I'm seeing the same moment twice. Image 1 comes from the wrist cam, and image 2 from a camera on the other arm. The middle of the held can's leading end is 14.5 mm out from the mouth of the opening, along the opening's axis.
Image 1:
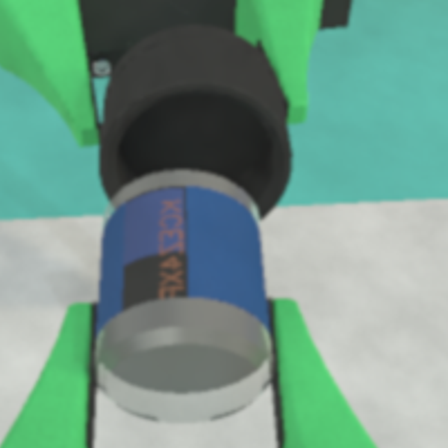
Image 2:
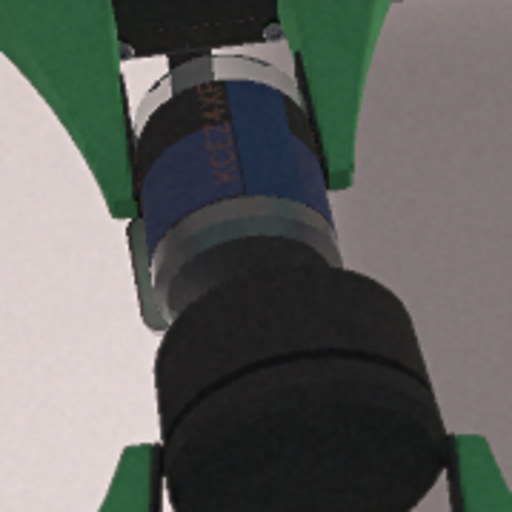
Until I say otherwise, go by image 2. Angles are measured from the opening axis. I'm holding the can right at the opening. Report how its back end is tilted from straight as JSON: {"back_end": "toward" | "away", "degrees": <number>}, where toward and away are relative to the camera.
{"back_end": "toward", "degrees": 7}
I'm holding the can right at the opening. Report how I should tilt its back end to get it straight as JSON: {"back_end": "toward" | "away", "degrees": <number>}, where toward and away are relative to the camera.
{"back_end": "away", "degrees": 7}
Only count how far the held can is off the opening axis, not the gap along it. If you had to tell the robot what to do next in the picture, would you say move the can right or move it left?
I'd say move it right.
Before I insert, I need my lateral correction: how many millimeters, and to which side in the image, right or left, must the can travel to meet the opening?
3 mm, right
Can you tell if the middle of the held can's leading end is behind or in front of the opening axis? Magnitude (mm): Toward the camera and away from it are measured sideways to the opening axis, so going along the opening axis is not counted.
2 mm in front
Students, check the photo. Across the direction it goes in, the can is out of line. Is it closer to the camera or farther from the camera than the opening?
Closer
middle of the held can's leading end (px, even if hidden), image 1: (180, 222)
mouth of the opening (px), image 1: (195, 171)
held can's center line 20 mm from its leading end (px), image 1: (182, 300)
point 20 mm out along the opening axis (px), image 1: (198, 233)
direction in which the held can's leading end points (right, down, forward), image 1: [-0.01, -0.86, 0.51]
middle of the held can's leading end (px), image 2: (250, 294)
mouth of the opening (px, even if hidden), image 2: (285, 364)
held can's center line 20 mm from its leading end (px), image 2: (234, 203)
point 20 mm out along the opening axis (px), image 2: (266, 275)
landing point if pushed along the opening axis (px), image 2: (263, 360)
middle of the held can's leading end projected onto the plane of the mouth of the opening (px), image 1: (179, 177)
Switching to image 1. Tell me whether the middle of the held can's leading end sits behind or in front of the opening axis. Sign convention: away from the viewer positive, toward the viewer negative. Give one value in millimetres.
1
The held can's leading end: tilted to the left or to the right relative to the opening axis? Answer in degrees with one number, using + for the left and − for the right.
0
